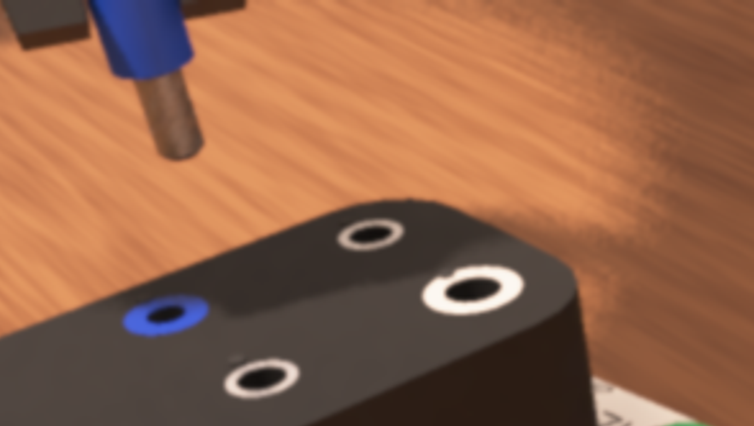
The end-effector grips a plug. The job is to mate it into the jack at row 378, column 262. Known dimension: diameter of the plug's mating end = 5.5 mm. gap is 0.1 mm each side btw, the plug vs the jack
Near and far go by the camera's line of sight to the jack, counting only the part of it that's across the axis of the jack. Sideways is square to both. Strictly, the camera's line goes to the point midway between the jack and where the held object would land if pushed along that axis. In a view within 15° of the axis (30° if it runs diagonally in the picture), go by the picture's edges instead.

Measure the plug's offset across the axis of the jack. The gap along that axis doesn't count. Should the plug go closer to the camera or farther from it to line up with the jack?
Closer
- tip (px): (183, 154)
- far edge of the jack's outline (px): (258, 367)
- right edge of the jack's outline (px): (287, 373)
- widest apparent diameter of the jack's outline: 53 px
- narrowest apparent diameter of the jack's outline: 24 px
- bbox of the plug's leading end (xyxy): [166, 147, 200, 161]
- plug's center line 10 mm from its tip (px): (155, 71)

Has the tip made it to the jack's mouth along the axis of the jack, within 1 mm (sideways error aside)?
no
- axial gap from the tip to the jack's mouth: 19 mm
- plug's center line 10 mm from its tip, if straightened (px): (161, 70)
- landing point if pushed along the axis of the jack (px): (223, 303)
